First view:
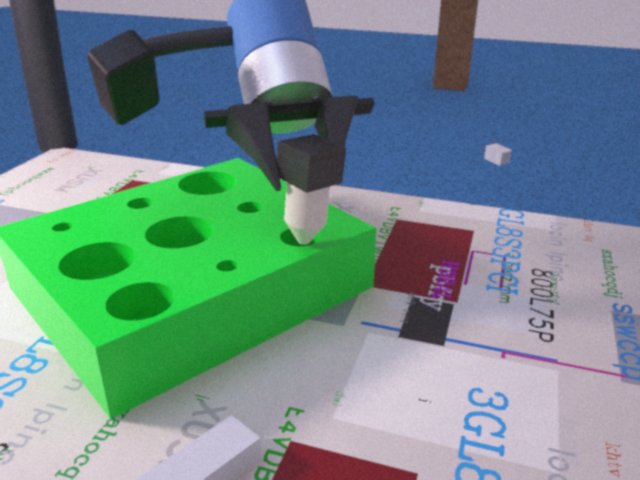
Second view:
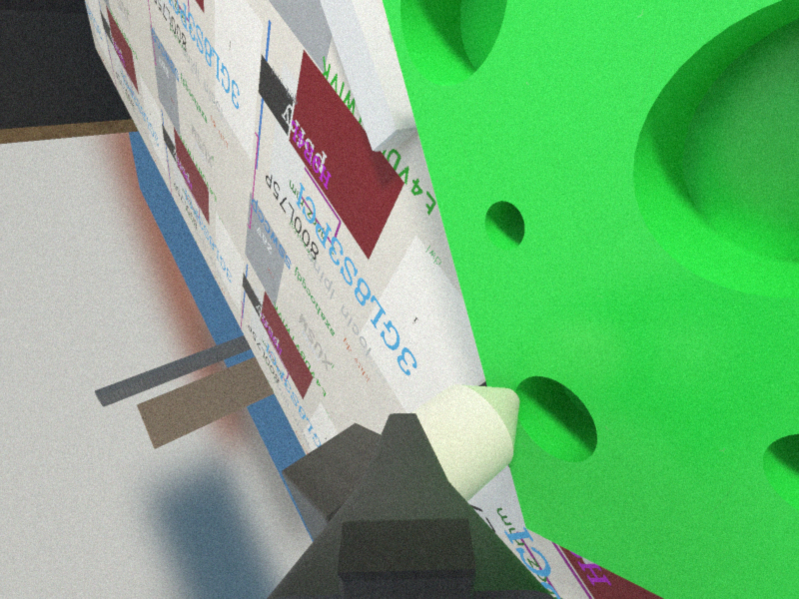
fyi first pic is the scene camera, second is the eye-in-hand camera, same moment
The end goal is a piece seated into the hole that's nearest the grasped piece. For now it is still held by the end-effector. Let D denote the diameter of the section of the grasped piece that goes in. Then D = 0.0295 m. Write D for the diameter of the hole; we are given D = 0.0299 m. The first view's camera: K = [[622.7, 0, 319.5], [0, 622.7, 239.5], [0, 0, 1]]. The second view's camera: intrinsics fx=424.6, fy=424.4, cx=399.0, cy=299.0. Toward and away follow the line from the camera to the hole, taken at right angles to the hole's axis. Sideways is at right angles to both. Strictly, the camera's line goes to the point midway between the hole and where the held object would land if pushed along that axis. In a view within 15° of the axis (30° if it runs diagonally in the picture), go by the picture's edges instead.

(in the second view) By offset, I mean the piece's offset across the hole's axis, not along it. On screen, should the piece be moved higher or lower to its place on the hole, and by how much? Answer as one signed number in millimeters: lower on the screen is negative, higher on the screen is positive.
-13 mm
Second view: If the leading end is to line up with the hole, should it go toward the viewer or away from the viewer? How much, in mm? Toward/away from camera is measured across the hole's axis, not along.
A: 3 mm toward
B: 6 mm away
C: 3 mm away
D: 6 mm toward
D
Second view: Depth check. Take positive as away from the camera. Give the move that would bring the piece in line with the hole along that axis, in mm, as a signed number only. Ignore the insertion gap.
-6
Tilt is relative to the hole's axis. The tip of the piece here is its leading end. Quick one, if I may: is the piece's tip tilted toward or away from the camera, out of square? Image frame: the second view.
Toward
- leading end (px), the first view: x=303, y=242
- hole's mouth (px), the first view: x=299, y=236
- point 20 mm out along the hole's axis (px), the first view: x=299, y=212
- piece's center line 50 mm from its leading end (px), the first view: x=309, y=177
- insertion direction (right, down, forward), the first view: [-0.01, 0.87, 0.49]
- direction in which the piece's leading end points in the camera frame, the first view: [-0.09, 0.88, 0.46]
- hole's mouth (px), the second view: x=552, y=418
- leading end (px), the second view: x=511, y=397
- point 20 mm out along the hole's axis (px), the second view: x=513, y=450
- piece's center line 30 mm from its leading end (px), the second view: x=448, y=447
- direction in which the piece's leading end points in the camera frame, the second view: [0.77, -0.39, 0.50]
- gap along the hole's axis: 3 mm
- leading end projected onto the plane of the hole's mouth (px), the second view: x=516, y=393
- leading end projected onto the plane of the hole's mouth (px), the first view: x=303, y=245
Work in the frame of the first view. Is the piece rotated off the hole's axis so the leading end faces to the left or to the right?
left
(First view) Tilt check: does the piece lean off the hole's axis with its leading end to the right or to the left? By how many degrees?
left, 4.7°
